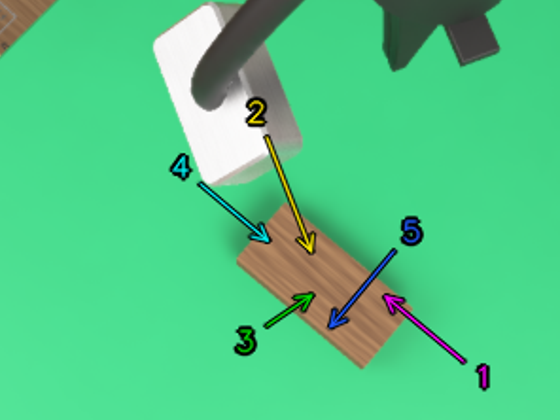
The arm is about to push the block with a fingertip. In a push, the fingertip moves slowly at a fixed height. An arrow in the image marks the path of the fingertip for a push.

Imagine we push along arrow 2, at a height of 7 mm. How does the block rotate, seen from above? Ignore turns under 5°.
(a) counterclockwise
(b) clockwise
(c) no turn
a
